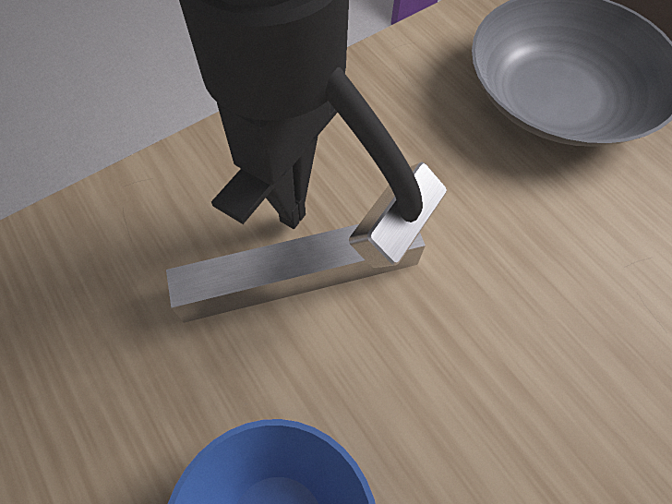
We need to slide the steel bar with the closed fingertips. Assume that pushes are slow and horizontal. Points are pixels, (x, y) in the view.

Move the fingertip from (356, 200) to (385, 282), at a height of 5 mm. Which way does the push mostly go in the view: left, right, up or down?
down

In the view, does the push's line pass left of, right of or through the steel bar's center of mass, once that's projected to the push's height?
Right of it

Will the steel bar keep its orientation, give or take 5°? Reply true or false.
false
